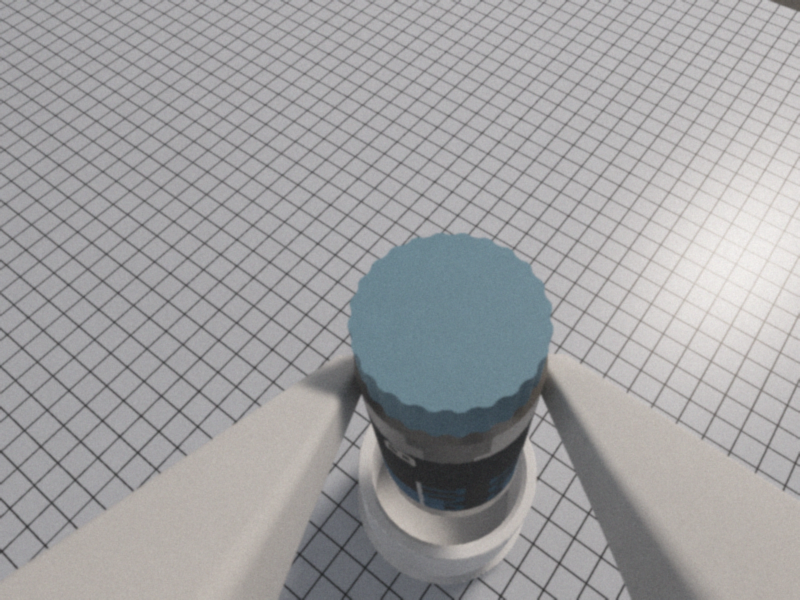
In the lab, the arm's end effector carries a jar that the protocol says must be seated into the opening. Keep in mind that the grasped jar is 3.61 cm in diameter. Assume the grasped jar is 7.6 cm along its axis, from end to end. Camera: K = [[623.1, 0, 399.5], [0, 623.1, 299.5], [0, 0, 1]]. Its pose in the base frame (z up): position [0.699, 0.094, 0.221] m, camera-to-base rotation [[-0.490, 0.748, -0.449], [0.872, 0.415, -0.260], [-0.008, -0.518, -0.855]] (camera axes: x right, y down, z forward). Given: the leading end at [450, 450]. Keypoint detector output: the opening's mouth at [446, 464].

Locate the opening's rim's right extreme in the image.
[522, 481]
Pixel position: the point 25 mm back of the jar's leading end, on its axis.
[450, 419]
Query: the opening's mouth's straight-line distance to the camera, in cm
19.4 cm
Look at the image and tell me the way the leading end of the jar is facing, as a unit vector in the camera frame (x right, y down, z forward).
[0.07, 0.50, 0.86]
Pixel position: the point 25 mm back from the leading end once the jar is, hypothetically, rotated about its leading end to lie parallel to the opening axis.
[457, 417]
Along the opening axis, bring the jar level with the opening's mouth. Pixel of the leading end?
[446, 470]
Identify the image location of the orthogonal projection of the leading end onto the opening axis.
[450, 444]
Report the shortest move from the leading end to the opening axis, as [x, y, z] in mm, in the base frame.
[-1.4, -0.7, 0.0]
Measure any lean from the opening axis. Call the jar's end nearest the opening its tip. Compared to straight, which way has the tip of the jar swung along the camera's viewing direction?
Away from the camera
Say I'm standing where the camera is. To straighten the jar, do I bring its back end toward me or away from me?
Away
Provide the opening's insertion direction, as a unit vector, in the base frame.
[0.00, 0.00, -1.00]
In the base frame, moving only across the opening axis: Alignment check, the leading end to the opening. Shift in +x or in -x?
-x
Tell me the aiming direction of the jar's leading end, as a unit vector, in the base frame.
[-0.05, 0.05, -1.00]
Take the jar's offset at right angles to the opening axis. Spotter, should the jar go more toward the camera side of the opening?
No
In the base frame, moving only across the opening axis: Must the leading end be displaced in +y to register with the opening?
no
